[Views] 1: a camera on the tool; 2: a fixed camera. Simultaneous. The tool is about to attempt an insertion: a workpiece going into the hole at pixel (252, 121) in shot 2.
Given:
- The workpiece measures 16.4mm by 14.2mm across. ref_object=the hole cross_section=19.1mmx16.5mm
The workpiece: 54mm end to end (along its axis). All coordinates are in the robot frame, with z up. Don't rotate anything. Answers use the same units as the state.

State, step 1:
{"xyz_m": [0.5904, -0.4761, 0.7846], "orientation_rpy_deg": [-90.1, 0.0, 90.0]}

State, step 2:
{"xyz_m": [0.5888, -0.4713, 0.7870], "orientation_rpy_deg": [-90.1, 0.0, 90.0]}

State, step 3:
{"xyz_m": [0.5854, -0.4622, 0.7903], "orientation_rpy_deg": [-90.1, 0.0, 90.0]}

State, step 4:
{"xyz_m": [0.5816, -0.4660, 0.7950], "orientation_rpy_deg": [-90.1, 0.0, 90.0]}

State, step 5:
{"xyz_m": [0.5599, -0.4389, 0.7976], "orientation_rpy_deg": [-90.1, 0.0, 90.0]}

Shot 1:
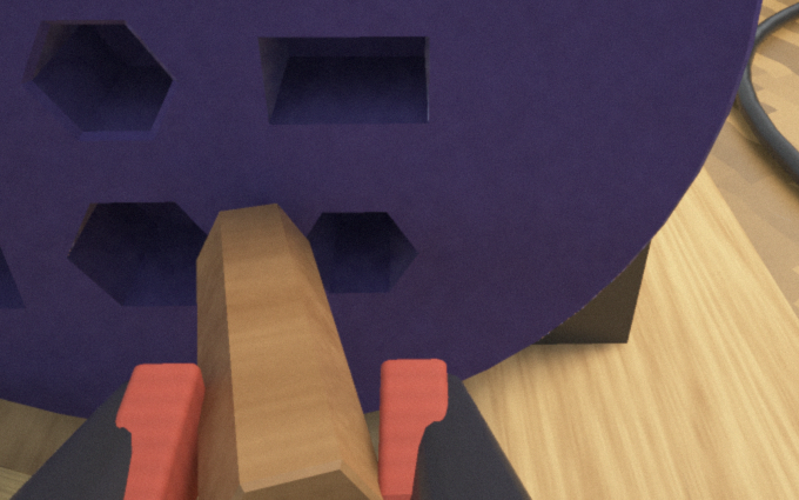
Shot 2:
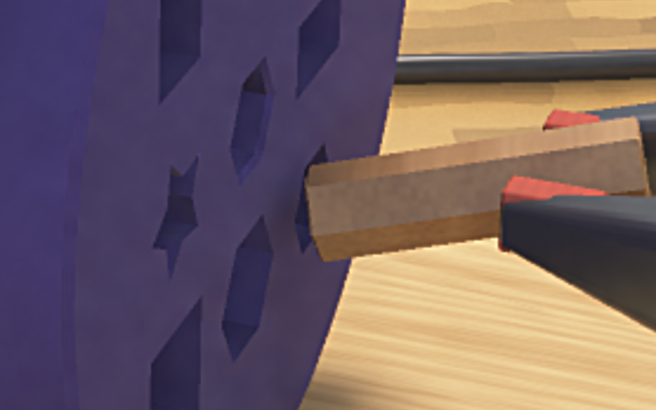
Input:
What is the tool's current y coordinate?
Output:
-0.4389 m
